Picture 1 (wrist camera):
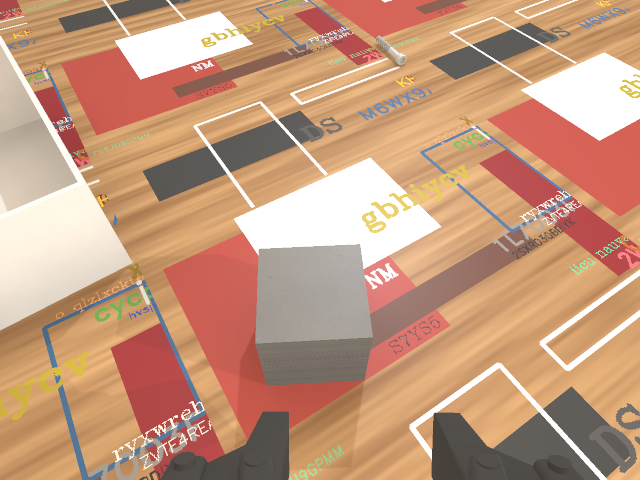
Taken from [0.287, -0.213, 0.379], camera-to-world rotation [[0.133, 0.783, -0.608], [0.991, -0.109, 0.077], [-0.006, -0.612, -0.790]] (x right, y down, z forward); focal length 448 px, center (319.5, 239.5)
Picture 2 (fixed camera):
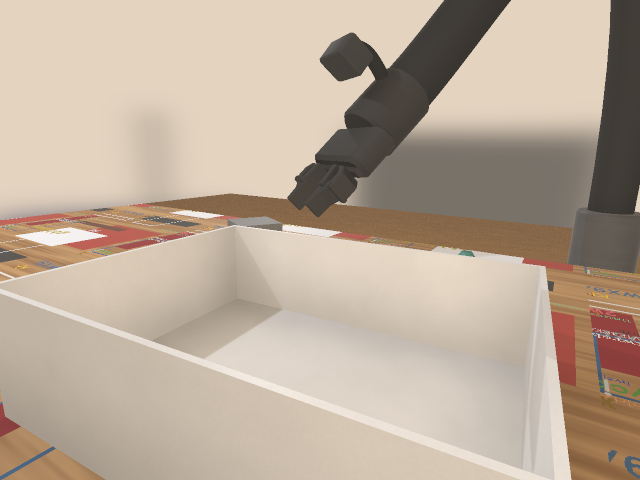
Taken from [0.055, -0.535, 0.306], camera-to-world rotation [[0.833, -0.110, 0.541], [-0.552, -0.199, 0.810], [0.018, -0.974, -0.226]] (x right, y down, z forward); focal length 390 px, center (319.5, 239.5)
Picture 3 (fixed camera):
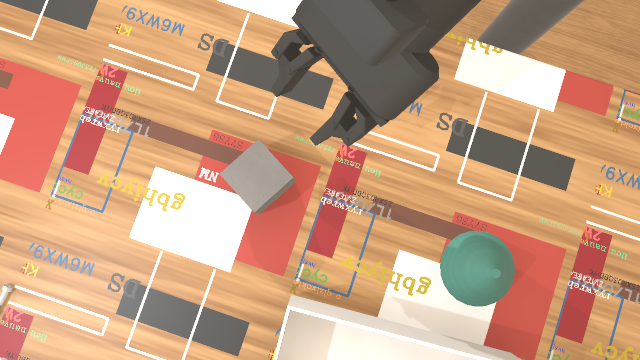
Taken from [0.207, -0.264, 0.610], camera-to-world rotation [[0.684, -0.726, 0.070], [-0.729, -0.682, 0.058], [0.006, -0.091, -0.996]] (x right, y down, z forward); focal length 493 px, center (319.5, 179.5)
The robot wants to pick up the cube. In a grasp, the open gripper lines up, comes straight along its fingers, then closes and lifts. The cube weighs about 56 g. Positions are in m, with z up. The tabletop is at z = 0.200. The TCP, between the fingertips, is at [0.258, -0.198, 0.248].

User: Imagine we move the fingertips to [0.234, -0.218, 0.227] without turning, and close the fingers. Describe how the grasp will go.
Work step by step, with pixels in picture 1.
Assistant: Open fingertips: [227, 392] and [342, 393]
Their height above the table: 0.027 m
Way in: clear.
Between the pads: nothing. They close 0.008 m to the side of it.
Answer: The fingers miss it, and close on air.

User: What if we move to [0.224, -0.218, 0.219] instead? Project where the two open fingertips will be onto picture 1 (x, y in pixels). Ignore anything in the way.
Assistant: [233, 372] and [339, 373]

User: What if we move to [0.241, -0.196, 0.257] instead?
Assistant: [290, 371] and [429, 371]

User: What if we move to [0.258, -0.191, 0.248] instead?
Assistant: [315, 440] and [458, 441]

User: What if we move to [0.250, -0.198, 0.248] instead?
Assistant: [287, 412] and [425, 414]

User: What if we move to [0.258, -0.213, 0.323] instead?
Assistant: [150, 323] and [432, 325]

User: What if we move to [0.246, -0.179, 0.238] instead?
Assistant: [350, 402] and [476, 403]
